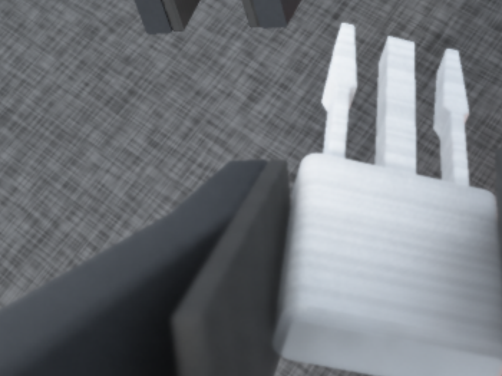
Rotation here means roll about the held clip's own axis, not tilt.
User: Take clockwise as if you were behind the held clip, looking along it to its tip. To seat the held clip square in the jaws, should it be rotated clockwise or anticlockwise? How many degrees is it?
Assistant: anticlockwise, 20°
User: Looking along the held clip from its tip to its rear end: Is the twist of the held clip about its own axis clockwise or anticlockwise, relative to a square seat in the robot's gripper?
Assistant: anticlockwise
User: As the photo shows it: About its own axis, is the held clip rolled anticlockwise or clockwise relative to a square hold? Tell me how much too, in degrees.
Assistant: clockwise, 20°
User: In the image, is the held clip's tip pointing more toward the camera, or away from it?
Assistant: away
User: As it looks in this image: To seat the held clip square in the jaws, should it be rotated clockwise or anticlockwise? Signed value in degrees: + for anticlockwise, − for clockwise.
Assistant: +20
